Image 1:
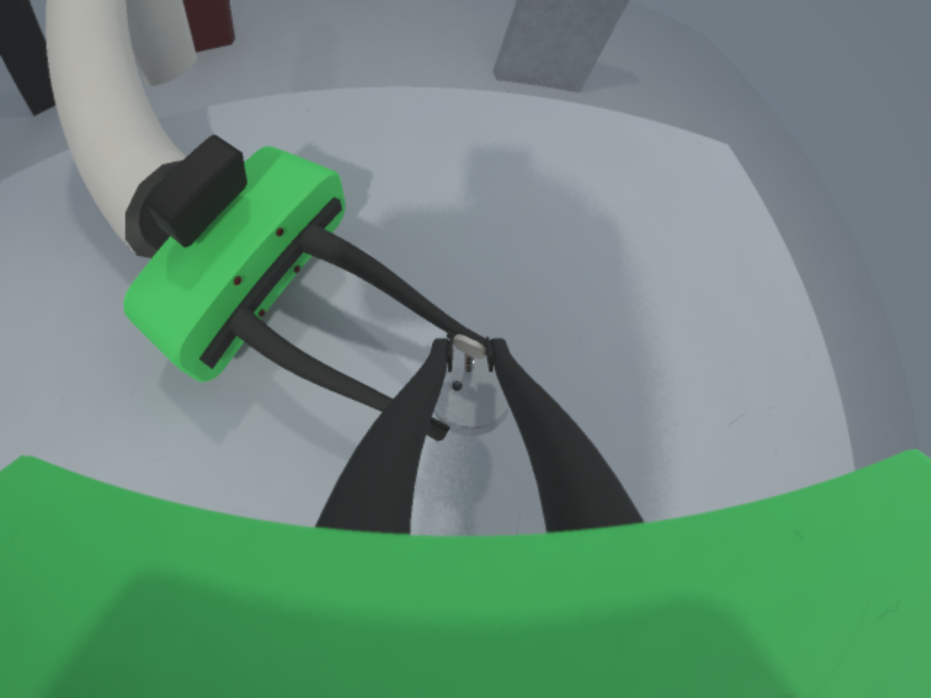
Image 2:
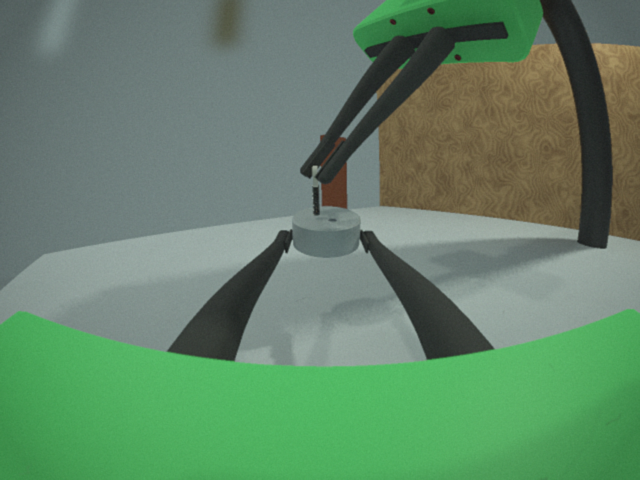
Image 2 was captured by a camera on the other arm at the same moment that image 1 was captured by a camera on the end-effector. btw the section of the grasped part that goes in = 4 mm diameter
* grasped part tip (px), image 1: (468, 368)
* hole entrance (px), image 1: (456, 385)
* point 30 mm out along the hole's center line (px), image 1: (455, 359)
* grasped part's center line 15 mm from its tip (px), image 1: (469, 354)
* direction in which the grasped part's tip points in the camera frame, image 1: [0.00, 0.44, 0.90]
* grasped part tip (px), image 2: (316, 214)
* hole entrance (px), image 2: (332, 219)
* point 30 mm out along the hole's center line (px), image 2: (333, 164)
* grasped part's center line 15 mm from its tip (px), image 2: (315, 187)
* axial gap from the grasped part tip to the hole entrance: 2.5 mm
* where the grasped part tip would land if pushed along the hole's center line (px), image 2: (316, 219)
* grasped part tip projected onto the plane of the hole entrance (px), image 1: (468, 370)
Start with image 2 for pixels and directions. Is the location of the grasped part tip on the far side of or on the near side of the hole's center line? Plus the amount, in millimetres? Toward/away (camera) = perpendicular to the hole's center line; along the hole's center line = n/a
far side, 1.1 mm
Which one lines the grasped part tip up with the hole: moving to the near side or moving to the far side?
near side
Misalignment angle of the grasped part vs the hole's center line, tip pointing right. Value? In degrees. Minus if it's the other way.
1
